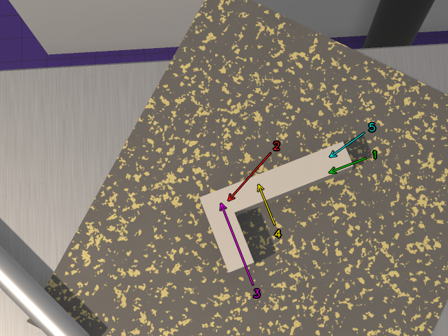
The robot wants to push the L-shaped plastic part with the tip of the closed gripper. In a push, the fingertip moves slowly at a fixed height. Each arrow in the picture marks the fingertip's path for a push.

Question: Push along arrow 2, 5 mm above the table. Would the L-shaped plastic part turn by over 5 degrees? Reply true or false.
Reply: true
